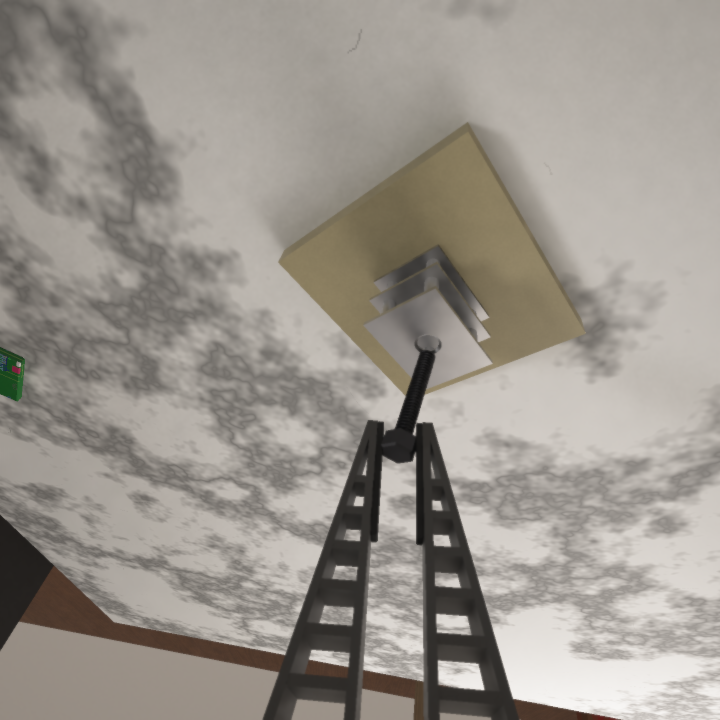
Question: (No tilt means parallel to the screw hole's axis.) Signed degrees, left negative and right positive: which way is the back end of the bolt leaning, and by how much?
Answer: -9.2°
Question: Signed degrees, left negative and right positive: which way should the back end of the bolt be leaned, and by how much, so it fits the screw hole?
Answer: +9.2°
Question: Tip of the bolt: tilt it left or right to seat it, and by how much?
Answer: Left by 9.2°
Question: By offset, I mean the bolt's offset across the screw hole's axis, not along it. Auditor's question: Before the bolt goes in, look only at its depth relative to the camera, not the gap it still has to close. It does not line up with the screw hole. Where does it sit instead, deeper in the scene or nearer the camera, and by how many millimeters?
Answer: Deeper in the scene, 5 mm
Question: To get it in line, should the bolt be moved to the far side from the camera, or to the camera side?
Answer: To the camera side, 5 mm.
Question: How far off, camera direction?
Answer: 5 mm too far from the camera.
